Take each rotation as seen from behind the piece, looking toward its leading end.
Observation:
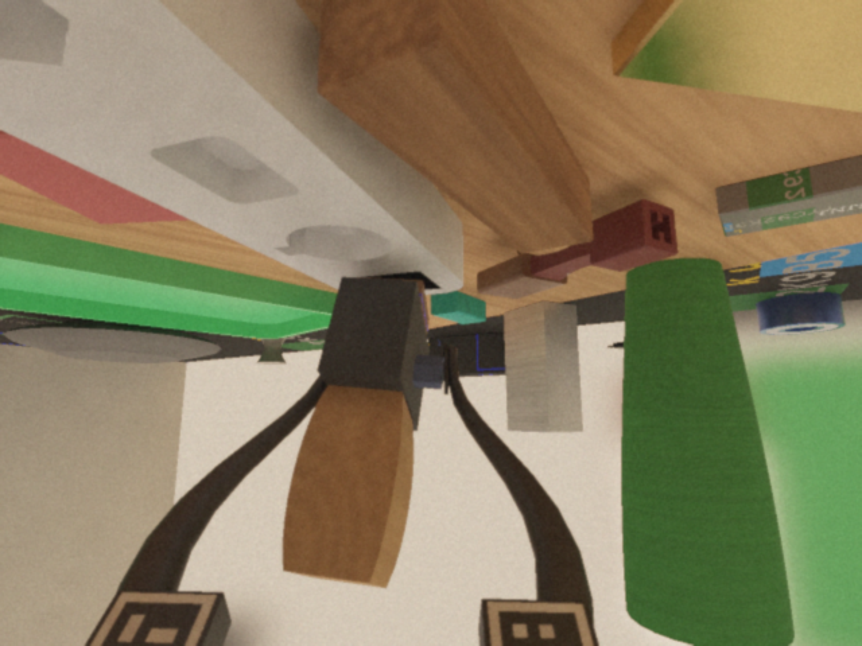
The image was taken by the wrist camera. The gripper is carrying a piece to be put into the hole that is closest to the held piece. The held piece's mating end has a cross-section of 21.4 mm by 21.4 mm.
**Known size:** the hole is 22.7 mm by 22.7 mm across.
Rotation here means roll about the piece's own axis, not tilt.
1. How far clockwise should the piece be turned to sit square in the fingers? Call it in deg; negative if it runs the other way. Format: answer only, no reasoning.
5
